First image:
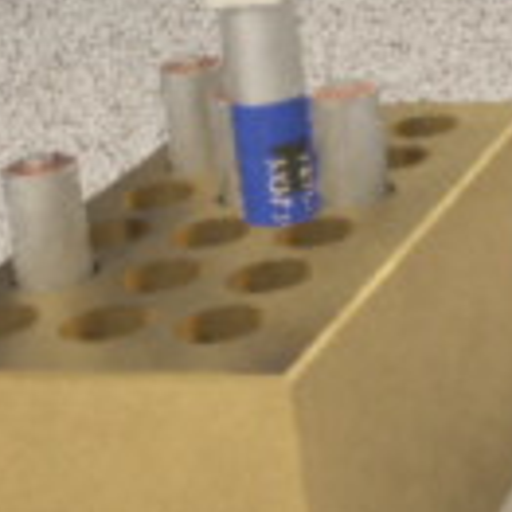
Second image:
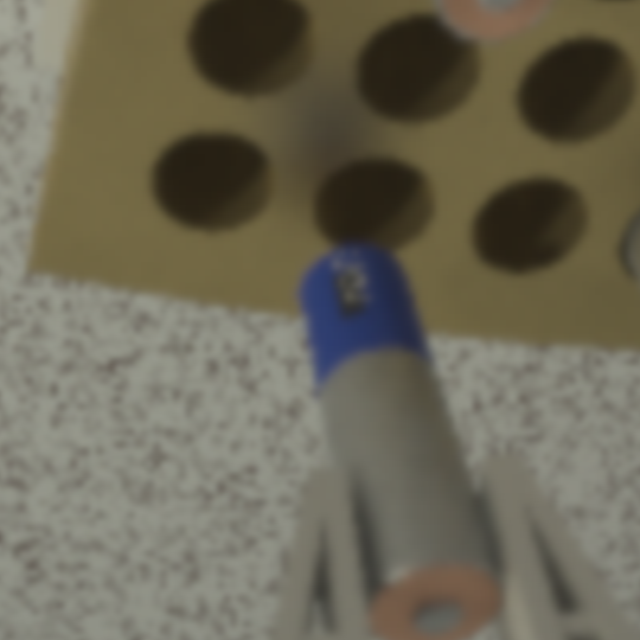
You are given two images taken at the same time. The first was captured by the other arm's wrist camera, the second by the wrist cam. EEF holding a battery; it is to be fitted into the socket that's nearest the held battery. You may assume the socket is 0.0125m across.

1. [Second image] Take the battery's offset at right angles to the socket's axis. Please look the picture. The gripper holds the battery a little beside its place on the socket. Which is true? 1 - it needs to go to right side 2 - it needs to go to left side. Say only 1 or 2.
1
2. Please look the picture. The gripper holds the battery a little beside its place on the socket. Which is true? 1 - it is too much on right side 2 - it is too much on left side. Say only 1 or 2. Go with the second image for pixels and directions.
2
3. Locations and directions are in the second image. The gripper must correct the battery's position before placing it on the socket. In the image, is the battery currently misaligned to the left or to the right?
To the left
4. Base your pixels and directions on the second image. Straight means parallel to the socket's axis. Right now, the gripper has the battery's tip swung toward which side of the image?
Left
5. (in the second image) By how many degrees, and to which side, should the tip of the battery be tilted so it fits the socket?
2° to the right
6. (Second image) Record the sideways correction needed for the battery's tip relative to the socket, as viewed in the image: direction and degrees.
Right, 2°
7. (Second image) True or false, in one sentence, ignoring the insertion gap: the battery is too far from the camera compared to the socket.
True, it is too far from the camera.
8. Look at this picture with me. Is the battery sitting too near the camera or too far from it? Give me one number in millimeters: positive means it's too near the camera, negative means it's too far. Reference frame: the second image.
-2.7 mm
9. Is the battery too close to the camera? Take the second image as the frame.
No.
